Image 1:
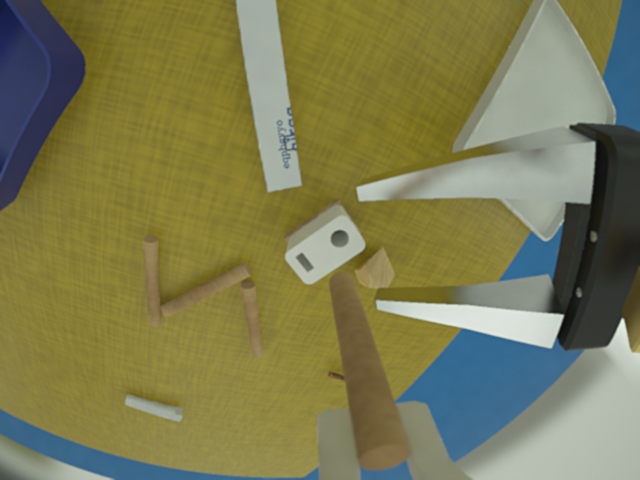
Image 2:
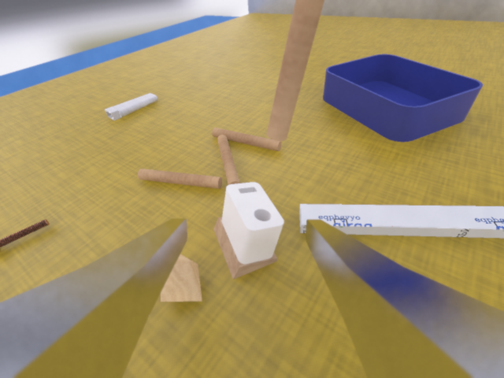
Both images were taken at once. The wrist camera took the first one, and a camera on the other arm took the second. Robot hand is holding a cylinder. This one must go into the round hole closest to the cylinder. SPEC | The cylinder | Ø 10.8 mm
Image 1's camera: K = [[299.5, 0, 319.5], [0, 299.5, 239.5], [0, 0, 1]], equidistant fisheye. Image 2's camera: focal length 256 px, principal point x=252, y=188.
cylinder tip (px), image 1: x=341, y=282
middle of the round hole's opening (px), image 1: x=339, y=238
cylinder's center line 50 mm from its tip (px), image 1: x=360, y=359
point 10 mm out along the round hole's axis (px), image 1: x=341, y=244
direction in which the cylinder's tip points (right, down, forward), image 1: [-0.05, -0.30, 0.95]
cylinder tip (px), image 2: x=276, y=135
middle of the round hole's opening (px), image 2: x=262, y=214
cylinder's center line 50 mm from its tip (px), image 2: x=304, y=22
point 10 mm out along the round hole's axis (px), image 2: x=265, y=202
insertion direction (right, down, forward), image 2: [-0.17, 0.79, 0.59]
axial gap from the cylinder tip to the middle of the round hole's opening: 51 mm
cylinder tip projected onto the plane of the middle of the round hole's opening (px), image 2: x=258, y=209
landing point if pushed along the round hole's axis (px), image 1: x=332, y=244

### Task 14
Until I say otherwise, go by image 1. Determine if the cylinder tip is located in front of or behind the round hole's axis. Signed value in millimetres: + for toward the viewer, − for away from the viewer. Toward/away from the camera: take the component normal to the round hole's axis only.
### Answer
-2

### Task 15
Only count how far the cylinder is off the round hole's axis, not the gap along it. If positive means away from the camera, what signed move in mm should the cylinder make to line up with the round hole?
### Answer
-2 mm

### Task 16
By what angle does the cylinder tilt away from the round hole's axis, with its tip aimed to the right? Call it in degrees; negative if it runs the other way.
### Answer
-1

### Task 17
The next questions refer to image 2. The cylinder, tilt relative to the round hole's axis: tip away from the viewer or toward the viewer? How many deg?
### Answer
away, 1°
